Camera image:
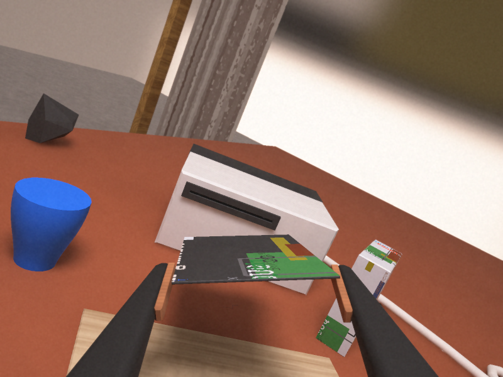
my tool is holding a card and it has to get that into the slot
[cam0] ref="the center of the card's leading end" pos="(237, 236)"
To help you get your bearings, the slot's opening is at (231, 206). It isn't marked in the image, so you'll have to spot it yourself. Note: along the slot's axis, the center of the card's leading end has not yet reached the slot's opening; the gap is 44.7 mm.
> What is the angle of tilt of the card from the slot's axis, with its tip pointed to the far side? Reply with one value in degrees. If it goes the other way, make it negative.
14
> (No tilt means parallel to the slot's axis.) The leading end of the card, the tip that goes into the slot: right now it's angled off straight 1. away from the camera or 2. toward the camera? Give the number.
1
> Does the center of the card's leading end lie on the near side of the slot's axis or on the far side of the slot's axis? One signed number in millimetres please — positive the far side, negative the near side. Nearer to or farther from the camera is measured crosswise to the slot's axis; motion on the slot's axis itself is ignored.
0.6
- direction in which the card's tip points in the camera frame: [-0.11, -0.05, 0.99]
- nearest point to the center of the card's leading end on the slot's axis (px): (231, 235)
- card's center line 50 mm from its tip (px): (246, 256)
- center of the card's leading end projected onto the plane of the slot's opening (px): (236, 207)
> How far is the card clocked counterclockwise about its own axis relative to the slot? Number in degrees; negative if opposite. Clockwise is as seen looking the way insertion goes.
22
